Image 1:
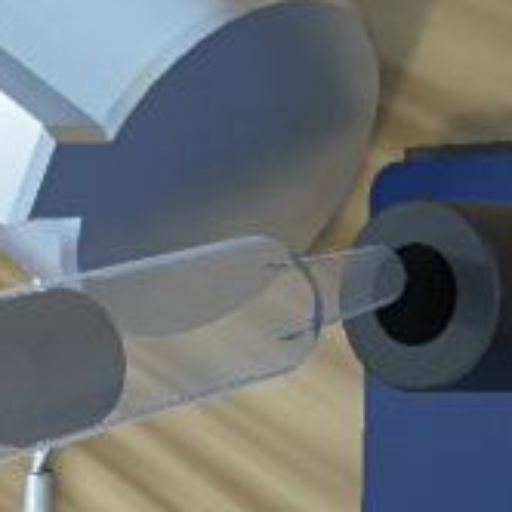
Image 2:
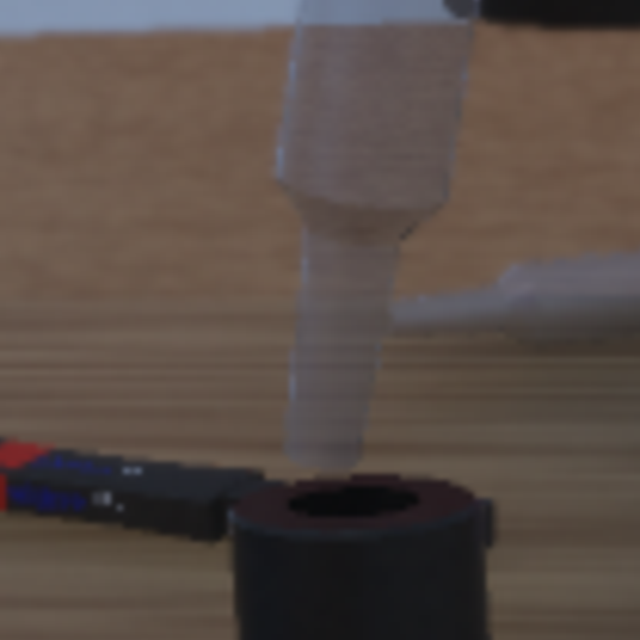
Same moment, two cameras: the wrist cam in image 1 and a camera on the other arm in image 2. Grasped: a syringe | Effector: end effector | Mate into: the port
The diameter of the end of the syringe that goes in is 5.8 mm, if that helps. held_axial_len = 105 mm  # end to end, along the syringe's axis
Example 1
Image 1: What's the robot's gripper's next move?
Tilt the syringe's rear end 9° up in the image and 10° away from the camera, pivoting on its tip. Move the syringe 1 mm down in the image and 1 mm toward the camera. Then guide it straight in.
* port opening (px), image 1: (414, 294)
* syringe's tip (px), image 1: (378, 275)
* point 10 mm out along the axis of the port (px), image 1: (330, 292)
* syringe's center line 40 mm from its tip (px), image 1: (74, 357)
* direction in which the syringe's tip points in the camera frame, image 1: [0.67, -0.17, 0.72]
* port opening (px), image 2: (353, 501)
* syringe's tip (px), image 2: (320, 457)
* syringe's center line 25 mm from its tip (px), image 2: (378, 65)
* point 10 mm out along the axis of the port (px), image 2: (342, 341)
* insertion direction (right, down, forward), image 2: [0.08, 0.99, 0.07]
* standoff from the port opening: 3 mm
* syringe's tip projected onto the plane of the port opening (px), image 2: (323, 499)
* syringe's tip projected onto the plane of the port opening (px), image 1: (399, 276)
